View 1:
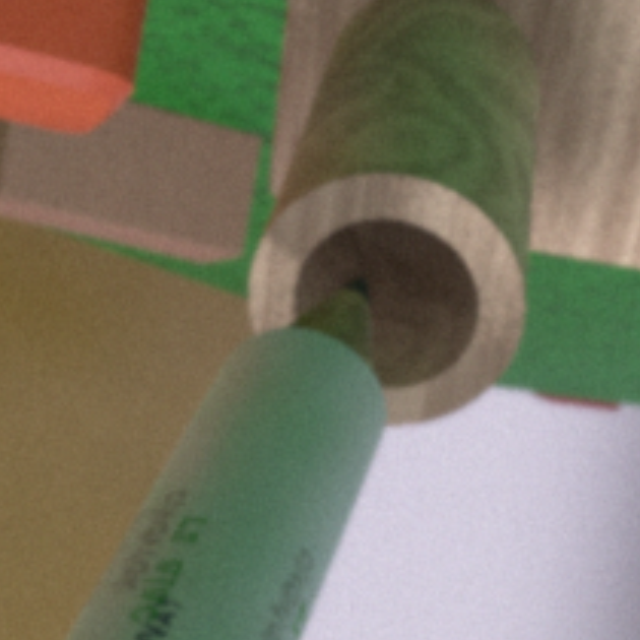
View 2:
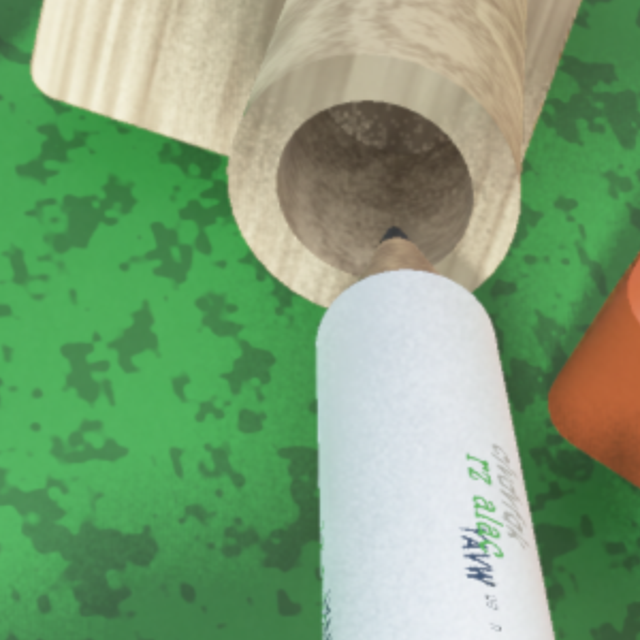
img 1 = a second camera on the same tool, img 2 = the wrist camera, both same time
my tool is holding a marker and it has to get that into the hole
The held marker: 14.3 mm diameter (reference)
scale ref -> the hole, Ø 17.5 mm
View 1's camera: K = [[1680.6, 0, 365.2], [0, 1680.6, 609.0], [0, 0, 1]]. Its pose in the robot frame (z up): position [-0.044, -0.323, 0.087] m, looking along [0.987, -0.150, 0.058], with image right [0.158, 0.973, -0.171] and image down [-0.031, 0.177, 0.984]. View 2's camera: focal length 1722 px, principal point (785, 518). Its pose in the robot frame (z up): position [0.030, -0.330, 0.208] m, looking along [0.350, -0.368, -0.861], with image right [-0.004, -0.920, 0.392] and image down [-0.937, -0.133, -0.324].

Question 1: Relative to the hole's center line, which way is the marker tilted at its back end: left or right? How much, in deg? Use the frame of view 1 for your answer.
left, 6°
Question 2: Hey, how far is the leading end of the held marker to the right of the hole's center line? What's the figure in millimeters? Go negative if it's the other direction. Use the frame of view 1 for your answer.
-3
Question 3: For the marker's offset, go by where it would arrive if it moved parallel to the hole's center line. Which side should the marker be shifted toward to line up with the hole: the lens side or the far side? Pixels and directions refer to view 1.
the far side
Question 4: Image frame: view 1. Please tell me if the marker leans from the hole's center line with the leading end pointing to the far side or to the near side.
near side
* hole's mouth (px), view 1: (386, 306)
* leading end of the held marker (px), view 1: (360, 283)
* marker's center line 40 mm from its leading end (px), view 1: (240, 532)
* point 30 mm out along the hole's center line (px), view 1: (349, 476)
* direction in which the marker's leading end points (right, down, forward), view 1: [0.22, -0.61, 0.76]
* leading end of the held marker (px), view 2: (394, 233)
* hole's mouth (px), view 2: (375, 192)
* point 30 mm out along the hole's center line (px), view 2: (343, 356)
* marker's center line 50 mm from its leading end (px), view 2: (429, 549)
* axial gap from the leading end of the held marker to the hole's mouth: 1 mm
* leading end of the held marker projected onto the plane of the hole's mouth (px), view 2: (395, 226)
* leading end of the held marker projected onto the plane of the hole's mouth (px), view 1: (362, 276)
